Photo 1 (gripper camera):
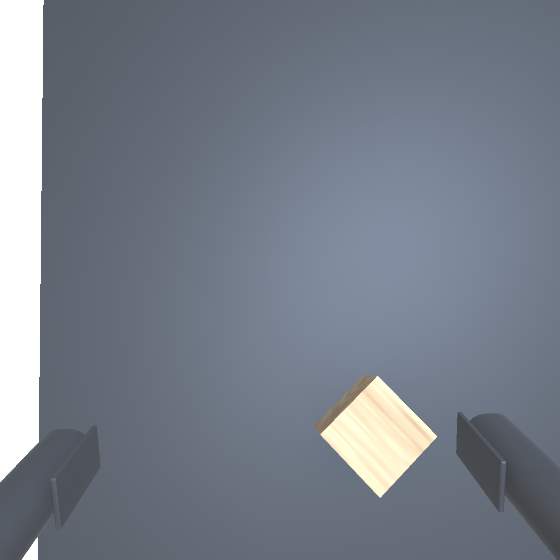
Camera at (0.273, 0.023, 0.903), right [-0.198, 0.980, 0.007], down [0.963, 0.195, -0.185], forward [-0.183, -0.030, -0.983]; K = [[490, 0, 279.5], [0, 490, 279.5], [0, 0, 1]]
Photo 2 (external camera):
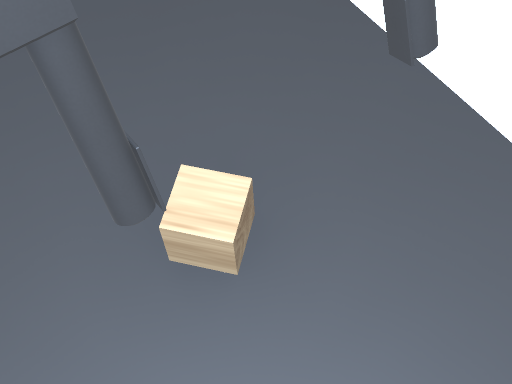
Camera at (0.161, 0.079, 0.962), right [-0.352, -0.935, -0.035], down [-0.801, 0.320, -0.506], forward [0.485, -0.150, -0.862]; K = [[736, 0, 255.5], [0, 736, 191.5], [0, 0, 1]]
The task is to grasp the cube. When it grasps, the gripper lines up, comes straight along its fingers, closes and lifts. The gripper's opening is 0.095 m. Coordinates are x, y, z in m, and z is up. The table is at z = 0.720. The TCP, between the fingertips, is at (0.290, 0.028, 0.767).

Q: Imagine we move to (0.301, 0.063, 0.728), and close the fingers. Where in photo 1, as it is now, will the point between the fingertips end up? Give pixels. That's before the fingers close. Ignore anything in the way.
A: (373, 478)

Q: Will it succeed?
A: No
